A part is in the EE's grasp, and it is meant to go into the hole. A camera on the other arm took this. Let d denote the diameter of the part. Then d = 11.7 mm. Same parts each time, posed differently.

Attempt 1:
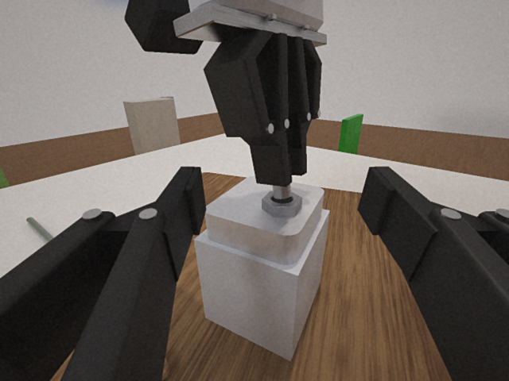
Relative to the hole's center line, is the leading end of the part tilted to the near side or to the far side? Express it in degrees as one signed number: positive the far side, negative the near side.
-4

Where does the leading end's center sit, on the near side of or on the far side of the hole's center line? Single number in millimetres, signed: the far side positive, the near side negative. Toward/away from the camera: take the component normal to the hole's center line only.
-2.6
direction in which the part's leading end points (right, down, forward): [0.13, 0.93, 0.35]

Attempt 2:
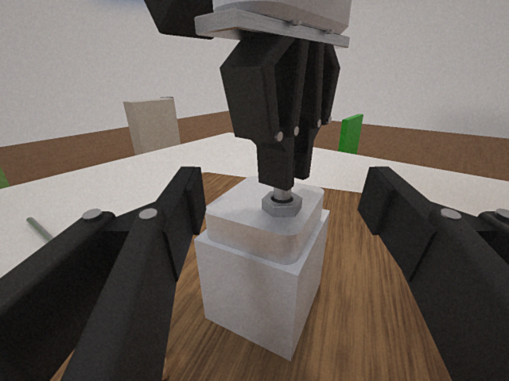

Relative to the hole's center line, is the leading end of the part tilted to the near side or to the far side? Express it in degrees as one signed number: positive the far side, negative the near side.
0

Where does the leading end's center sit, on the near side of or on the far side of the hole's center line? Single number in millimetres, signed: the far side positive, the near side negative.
0.0
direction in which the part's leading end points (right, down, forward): [0.01, 0.90, 0.43]

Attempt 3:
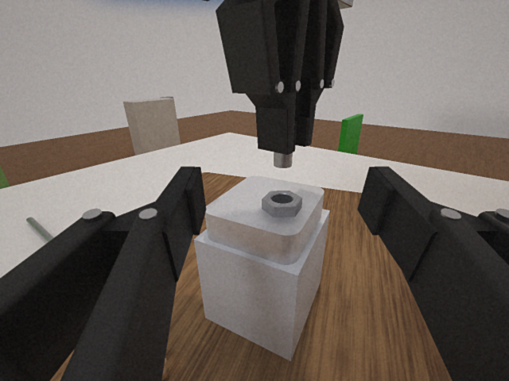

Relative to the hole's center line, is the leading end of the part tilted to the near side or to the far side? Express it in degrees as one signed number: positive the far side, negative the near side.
0

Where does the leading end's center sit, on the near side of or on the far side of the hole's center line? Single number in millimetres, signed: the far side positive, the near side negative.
1.6
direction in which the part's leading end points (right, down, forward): [0.01, 0.90, 0.43]

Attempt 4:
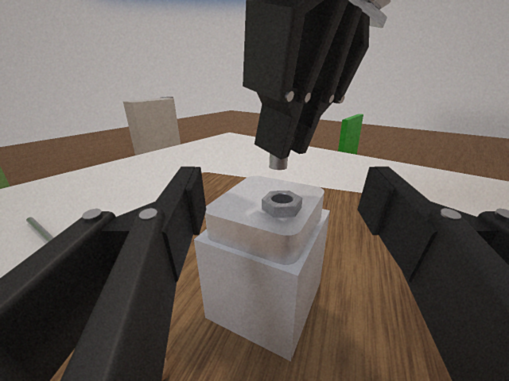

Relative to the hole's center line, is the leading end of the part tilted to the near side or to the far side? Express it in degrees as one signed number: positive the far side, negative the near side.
-4

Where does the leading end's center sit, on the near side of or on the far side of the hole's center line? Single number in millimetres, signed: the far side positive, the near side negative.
2.0
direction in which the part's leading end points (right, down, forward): [-0.02, 0.93, 0.37]

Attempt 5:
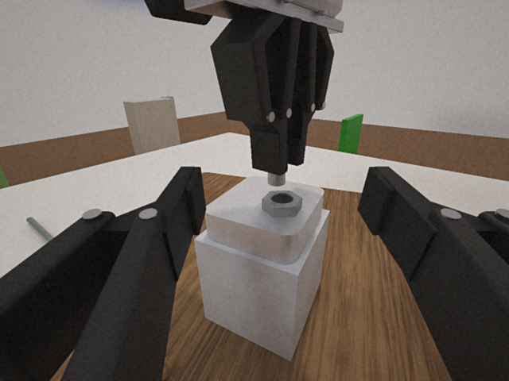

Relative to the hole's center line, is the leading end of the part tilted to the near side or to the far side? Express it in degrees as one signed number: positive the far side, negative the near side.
0

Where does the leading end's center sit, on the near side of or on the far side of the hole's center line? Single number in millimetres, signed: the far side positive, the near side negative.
2.3
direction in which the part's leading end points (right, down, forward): [0.01, 0.90, 0.43]

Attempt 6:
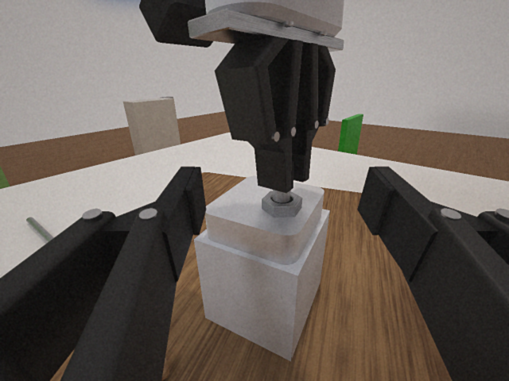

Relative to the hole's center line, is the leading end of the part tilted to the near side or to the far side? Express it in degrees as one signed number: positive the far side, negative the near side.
2

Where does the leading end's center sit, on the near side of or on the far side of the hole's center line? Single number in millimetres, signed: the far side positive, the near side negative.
-1.5
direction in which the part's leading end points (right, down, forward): [-0.02, 0.88, 0.47]

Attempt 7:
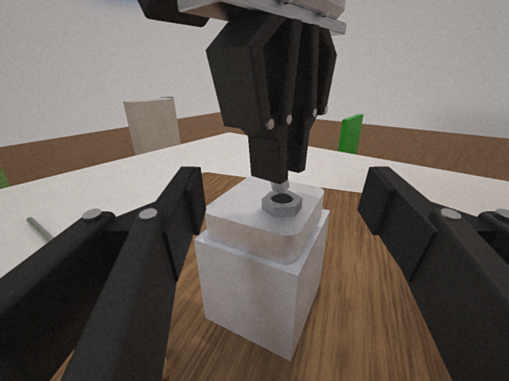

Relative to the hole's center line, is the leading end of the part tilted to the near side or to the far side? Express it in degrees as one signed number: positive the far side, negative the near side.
19

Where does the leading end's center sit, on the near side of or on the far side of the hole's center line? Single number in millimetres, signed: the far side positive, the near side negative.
-1.0
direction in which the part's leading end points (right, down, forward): [0.22, 0.71, 0.66]
